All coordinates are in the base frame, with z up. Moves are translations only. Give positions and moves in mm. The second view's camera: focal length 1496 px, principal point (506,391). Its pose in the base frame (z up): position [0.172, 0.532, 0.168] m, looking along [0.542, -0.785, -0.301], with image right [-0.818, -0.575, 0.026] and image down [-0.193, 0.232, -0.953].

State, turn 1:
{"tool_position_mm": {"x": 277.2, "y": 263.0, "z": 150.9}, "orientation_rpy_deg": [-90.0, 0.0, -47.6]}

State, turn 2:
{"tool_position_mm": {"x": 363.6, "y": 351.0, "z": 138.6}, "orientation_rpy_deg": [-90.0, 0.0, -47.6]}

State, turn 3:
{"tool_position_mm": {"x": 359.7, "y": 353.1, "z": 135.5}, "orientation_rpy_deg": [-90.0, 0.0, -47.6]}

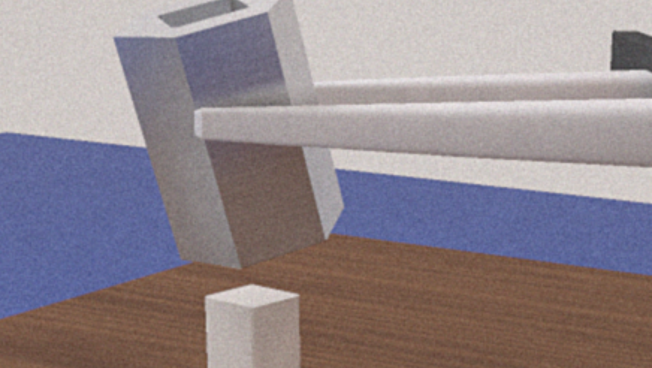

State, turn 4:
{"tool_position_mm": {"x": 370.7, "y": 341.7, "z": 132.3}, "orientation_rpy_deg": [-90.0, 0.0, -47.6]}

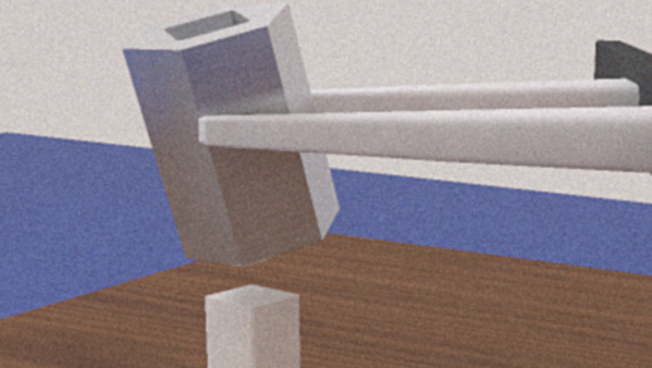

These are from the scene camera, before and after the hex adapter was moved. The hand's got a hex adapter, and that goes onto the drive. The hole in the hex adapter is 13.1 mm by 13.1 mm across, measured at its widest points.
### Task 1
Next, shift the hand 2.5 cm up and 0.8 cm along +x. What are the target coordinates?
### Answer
{"x": 378.7, "y": 341.7, "z": 157.3}
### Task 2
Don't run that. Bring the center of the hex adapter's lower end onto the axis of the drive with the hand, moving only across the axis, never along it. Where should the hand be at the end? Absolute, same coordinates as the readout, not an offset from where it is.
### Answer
{"x": 370.5, "y": 345.4, "z": 132.3}
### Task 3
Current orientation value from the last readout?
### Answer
[-90.0, 0.0, -47.6]
